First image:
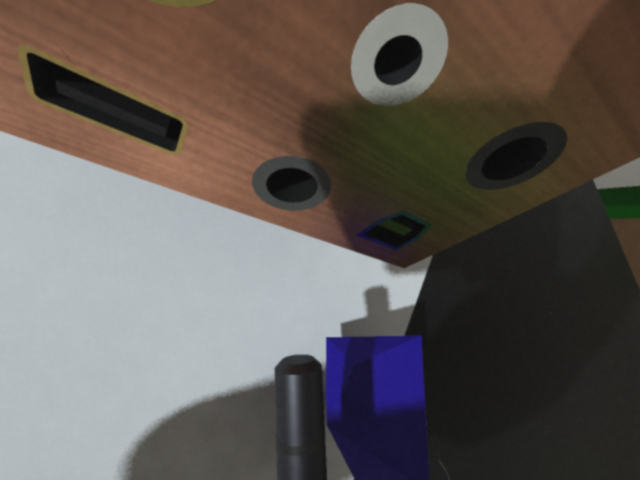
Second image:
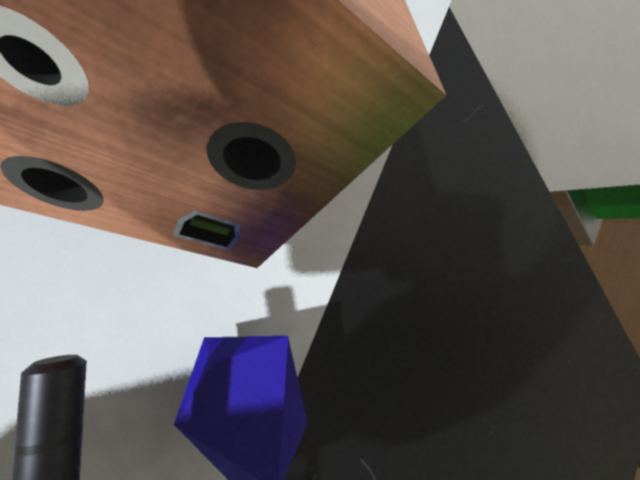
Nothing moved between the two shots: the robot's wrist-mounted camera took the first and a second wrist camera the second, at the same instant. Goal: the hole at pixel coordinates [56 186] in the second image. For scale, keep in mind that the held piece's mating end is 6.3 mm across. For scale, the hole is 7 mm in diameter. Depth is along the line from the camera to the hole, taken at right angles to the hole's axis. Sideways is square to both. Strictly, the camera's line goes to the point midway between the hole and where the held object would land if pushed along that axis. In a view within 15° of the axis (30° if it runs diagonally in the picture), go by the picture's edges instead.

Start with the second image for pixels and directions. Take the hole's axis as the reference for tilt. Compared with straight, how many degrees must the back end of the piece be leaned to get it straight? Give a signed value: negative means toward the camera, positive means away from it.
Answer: -16°
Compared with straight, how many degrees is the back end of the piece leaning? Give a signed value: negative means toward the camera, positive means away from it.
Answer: +16°
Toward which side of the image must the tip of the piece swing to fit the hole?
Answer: Right
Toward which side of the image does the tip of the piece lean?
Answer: Left
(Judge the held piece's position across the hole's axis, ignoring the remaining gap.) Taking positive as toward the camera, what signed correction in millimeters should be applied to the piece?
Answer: +7.4 mm
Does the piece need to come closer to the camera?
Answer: Yes.
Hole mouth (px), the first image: (292, 186)
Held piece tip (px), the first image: (298, 359)
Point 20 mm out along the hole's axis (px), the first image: (284, 338)
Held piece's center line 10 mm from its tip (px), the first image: (300, 440)
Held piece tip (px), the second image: (56, 359)
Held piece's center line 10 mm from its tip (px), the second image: (50, 440)
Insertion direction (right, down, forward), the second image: [-0.01, -0.85, 0.52]
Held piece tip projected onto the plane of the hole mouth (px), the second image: (113, 231)
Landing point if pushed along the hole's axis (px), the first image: (301, 231)
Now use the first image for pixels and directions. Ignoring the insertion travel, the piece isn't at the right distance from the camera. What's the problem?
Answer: It's too far from the camera.
